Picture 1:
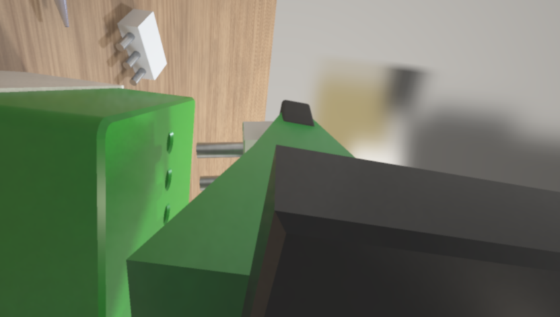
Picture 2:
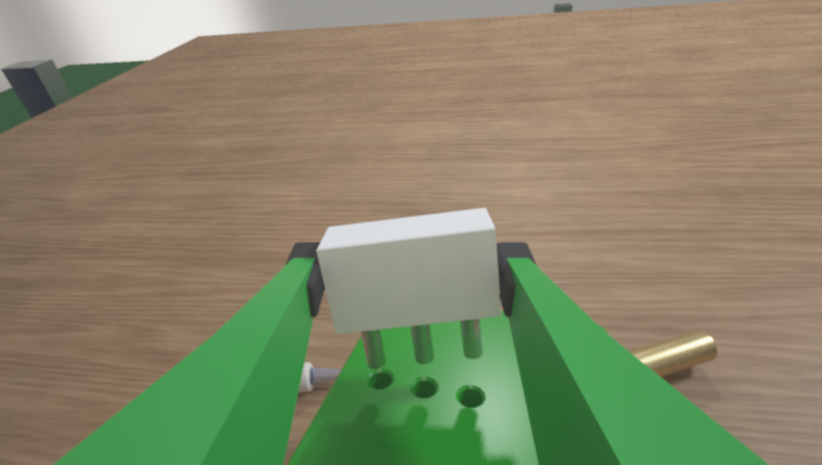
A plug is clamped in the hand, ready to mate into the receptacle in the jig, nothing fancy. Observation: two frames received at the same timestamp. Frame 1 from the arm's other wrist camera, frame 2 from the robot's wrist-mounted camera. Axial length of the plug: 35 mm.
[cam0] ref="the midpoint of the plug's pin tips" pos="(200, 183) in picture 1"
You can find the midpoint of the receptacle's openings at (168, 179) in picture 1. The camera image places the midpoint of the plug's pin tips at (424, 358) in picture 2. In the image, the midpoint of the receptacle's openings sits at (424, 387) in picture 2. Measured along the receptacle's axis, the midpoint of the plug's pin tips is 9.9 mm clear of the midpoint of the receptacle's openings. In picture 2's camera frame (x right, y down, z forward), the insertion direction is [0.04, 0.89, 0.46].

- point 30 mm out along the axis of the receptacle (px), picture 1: (263, 188)
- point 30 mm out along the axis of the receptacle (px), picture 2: (420, 290)
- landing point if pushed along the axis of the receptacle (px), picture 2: (425, 387)
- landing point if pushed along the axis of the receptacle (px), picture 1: (168, 180)
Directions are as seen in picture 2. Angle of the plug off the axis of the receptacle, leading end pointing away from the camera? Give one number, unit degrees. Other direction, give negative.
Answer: -6
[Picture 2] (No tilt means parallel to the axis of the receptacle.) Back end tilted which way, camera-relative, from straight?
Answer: Away from the camera.
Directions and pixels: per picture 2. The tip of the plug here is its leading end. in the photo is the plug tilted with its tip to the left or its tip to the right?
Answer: right
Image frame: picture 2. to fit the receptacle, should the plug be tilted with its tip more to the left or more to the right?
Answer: left
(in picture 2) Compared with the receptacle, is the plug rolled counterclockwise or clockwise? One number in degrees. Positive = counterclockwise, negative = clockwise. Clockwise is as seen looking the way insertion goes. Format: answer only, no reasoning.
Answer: +16
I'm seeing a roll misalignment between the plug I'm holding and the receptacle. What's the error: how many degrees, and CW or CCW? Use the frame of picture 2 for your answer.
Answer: 16° CCW
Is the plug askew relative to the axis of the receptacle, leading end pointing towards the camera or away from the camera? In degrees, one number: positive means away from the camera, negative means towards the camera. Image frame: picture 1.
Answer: -1
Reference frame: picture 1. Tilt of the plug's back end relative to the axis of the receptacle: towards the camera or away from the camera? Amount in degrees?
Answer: 1 degree away
